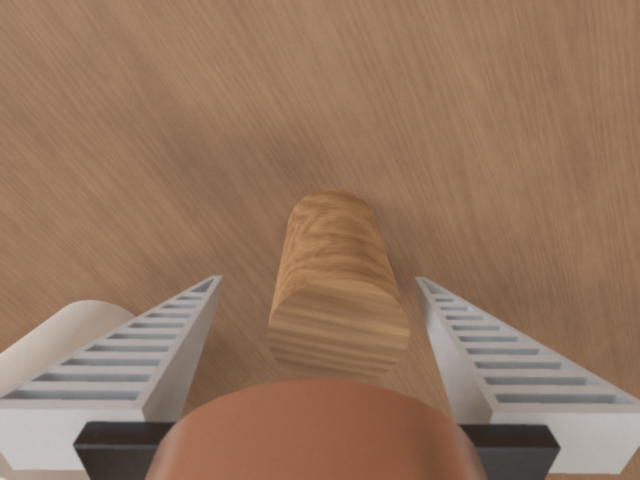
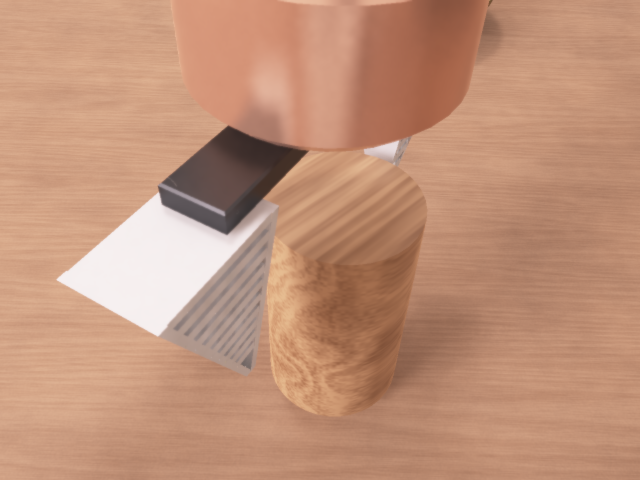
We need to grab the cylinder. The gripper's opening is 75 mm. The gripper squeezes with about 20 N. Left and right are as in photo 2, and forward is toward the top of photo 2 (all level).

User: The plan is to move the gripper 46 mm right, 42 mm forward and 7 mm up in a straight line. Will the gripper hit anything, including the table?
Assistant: Yes
